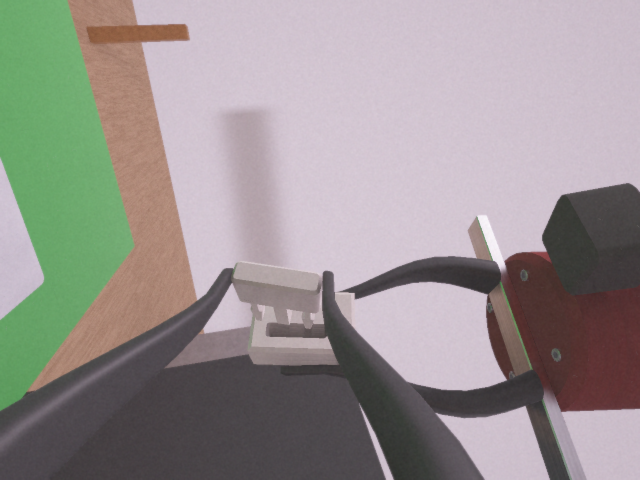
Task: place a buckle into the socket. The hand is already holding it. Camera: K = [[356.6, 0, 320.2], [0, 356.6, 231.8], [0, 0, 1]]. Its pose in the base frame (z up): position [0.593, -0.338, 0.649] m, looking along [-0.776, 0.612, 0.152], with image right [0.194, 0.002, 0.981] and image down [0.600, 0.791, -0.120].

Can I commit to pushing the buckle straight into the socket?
No. Twist the buckle 7.8° counterclockwise, as seen from its tail end. Shift the buckle 3.7 mm right and 1.6 mm to the near side. Then push it straight in.
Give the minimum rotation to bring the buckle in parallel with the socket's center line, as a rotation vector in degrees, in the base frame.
[0, 0, 0]
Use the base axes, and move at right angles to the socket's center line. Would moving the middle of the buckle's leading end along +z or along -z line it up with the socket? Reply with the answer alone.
+z
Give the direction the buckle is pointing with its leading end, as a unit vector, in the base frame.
[-0.30, 0.95, 0.05]
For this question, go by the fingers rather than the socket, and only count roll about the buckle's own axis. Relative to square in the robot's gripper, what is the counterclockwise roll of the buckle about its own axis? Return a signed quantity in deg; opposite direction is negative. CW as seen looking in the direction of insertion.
-7.8
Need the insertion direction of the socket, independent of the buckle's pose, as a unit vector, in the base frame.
[-0.30, 0.95, 0.05]
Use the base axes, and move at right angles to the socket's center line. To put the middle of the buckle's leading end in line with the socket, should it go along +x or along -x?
+x
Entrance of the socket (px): (296,330)
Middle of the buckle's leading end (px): (284,318)
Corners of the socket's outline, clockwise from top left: (266,322), (327,324), (326,338), (265,336)
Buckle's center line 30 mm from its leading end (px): (277,281)
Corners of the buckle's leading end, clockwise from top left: (259,308), (313,317), (310,329), (256,320)
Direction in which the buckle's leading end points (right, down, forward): [-0.01, 0.57, 0.82]
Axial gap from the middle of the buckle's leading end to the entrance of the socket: 10.3 mm
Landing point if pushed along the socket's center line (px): (286,328)
